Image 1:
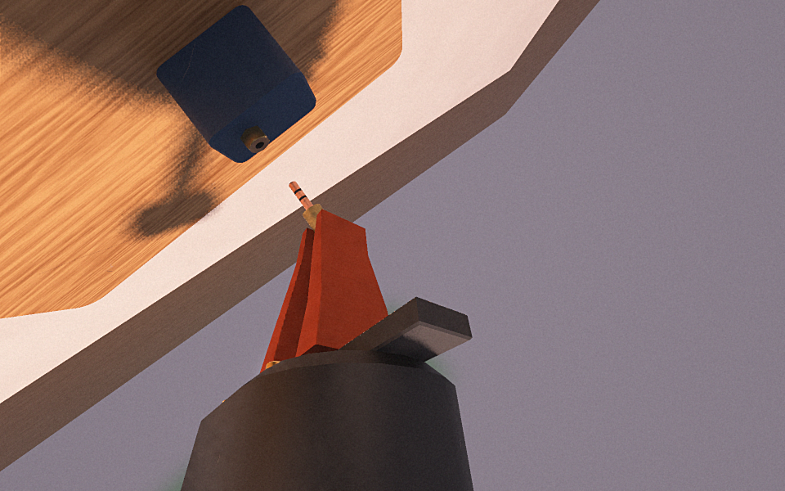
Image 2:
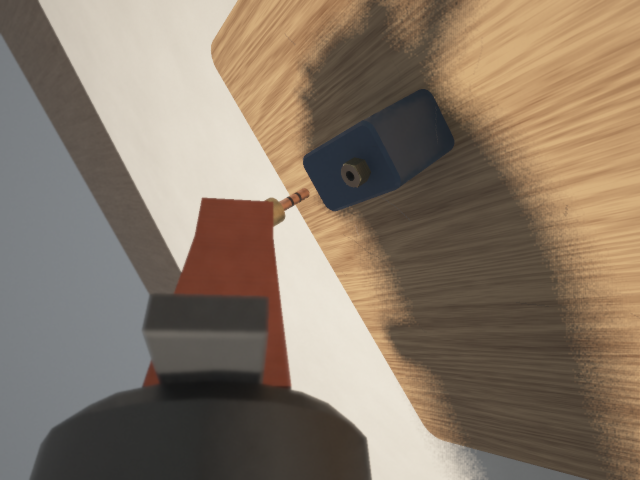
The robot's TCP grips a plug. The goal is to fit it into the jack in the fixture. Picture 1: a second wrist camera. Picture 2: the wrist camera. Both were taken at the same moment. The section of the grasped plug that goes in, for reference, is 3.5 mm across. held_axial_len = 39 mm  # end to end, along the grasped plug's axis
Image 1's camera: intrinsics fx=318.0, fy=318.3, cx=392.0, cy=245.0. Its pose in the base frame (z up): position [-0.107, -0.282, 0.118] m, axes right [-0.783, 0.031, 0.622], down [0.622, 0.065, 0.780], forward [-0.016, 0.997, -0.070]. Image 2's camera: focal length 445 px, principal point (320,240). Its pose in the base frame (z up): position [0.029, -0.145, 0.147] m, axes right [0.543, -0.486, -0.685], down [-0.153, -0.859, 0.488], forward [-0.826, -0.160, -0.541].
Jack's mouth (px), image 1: (259,145)
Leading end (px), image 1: (291,183)
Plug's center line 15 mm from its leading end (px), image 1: (312,211)
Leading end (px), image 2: (306,192)
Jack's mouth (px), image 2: (350,175)
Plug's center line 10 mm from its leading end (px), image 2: (285,204)
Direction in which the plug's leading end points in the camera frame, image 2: [0.68, -0.46, 0.58]
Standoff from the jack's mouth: 19.5 mm
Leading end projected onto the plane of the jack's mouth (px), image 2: (345,168)
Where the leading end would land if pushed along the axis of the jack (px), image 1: (263,147)
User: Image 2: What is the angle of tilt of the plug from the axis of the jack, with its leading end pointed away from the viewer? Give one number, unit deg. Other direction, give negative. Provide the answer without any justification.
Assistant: 2
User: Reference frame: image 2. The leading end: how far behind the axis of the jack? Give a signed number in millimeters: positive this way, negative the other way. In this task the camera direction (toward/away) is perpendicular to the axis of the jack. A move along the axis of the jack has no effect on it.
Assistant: 0.2
